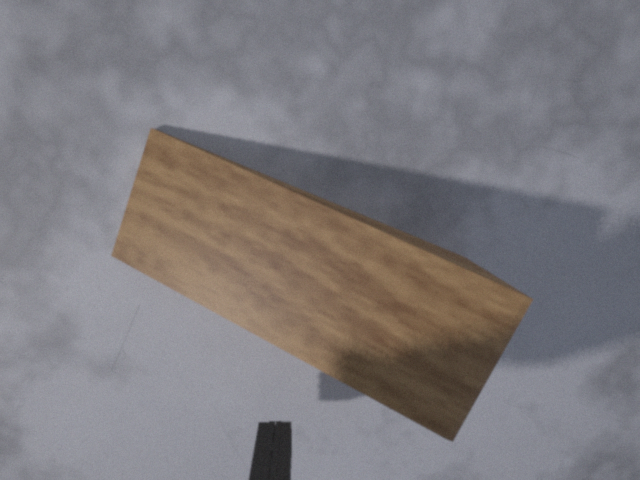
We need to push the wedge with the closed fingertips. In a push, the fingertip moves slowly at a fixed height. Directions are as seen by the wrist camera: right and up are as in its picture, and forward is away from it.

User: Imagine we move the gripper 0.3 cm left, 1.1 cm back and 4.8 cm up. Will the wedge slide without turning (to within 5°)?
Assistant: No

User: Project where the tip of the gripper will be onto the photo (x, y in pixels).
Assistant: [262, 301]

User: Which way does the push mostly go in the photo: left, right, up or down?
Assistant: up

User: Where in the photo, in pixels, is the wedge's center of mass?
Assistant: [340, 284]
